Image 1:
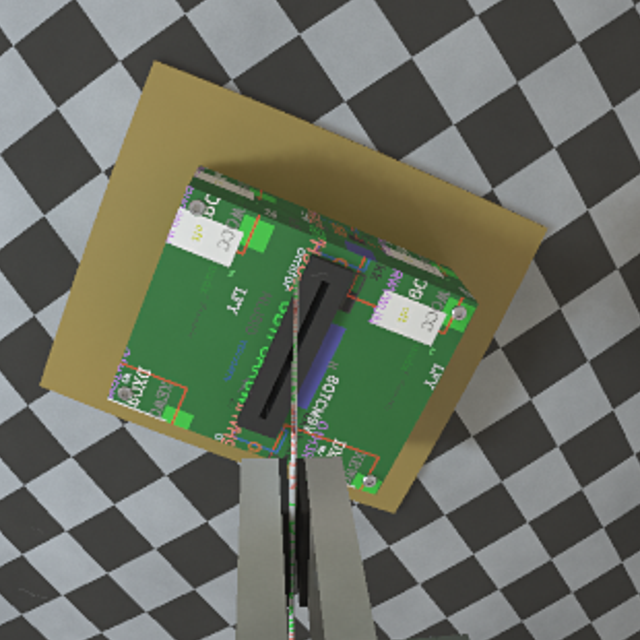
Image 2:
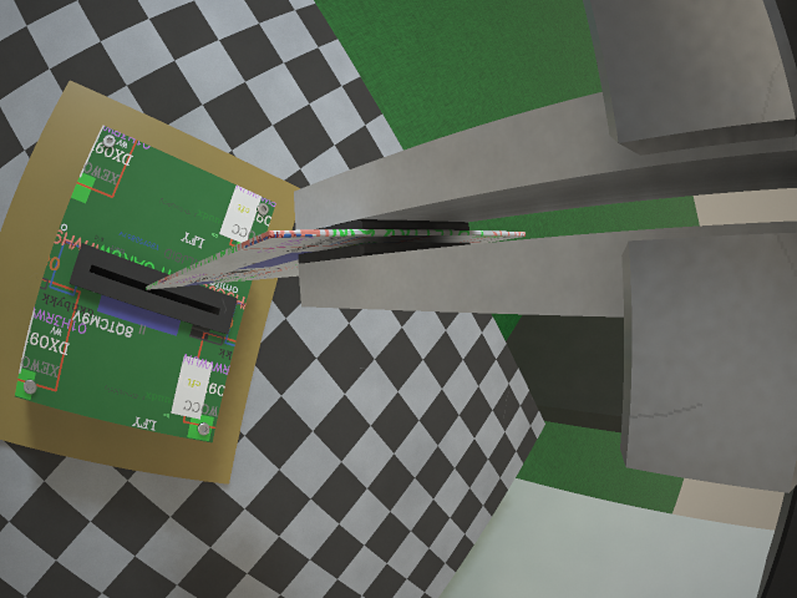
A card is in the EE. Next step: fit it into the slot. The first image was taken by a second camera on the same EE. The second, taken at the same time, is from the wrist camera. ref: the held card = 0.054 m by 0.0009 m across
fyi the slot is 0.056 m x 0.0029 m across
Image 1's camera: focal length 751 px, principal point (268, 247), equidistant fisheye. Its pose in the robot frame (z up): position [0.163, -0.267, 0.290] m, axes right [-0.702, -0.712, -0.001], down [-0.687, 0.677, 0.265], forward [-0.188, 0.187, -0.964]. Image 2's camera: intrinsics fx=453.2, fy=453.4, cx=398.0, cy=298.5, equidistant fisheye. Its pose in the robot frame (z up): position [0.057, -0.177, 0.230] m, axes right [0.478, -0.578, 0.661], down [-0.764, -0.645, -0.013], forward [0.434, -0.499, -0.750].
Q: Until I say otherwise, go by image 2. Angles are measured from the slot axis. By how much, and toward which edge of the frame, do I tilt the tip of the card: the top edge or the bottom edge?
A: 2° toward the top edge

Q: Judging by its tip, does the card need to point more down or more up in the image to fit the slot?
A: up

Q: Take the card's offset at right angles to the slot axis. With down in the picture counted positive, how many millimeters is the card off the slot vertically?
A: -2.3 mm

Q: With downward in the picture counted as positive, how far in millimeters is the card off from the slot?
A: -2.3 mm

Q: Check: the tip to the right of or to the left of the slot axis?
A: Right

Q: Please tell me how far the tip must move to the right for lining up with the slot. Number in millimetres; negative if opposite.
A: -15.0

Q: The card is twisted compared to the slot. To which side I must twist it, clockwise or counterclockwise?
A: Clockwise
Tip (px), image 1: (295, 367)
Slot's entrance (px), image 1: (293, 352)
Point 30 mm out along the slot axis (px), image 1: (296, 391)
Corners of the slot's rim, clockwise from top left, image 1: (322, 280), (330, 283), (266, 420), (258, 417)
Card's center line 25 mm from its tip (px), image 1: (295, 408)
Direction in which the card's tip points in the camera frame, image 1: [0.04, -0.26, 0.96]
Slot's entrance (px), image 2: (156, 291)
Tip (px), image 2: (230, 280)
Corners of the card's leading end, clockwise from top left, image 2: (150, 286), (301, 273), (301, 275), (150, 289)
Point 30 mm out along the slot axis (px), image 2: (172, 288)
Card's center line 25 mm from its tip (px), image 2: (263, 272)
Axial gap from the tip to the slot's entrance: 45.6 mm
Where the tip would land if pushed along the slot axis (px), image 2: (192, 286)
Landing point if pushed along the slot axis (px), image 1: (291, 311)
